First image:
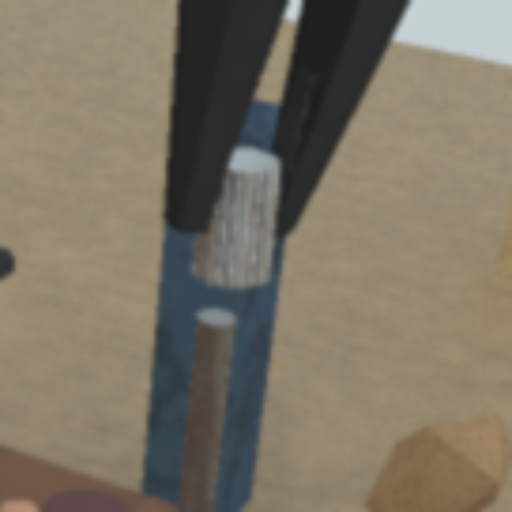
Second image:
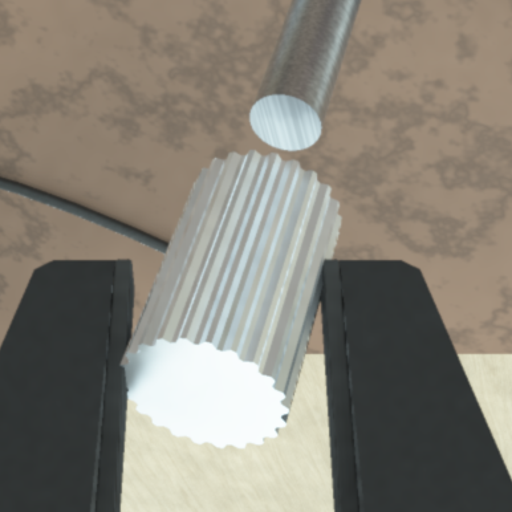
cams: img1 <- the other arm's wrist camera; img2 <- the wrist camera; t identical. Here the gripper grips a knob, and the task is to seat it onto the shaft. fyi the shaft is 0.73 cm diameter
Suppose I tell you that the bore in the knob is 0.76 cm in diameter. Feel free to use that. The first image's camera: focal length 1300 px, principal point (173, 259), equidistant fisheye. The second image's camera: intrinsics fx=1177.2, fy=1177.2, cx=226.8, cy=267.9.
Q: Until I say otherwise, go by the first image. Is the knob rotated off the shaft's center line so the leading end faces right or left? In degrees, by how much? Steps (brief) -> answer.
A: Leading end at (230, 272)
20 mm back along its center line: (239, 173)
If it were straight, that would be at (241, 173)
The difference has a component of 2.3 px left
At about 5.44 px/mm, that's 2.3 / 5.44 = 0.4 mm
Its tail end leans asin(0.4 / 20) = 1° that way, so its leading end points right
=> Right, 1 degree
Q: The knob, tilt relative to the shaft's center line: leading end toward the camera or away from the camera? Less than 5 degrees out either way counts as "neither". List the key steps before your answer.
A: Leading end at (230, 272)
20 mm back along its center line: (239, 173)
If it were straight, that would be at (241, 173)
The difference has a component of 0.6 px away from the camera
At about 1.81 px/mm, that's 0.6 / 1.81 = 0.3 mm
Its tail end leans asin(0.3 / 20) = 1° that way, so its leading end points toward the camera
=> neither
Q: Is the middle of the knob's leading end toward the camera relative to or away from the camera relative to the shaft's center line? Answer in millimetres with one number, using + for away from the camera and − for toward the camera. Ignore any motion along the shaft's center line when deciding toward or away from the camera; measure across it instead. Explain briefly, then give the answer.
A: The first image: leading end at (230, 272), shaft at (216, 317)
The second image: leading end at (266, 208), shaft at (285, 123)
Let g be the gap along the axis, d the offset away from the first image's camera, and s the offset to the right in the first image
s ≈ 1.8 mm
In the first image it looks 8.6 mm out along the axis: 0.9 g + 0.44 d = 8.6
In the second image it looks 8.2 mm out along the axis: 0.69 g - 0.57 d + 0.45 s = 8.2
Solving: g = 10.0 mm, d = -0.9 mm
=> -0.9
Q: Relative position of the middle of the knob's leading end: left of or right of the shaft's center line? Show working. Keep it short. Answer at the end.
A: Leading end at (230, 272), shaft at (216, 317)
Gap along the axis ≈ 10.0 mm
Pushed straight on, it lands at (225, 320)
Its miss has a component of 9.4 px right
Scale that way ≈ 5.18 px/mm
Offset = 9.4 / 5.18 = 1.8 mm
=> Right
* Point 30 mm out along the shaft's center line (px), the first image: (232, 171)
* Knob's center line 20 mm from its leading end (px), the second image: (210, 371)
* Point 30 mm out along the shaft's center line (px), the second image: (204, 360)
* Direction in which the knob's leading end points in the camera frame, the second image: [0.26, -0.72, 0.64]
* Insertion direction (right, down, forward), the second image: [0.25, -0.74, 0.62]
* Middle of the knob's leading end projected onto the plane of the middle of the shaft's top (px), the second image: (289, 138)
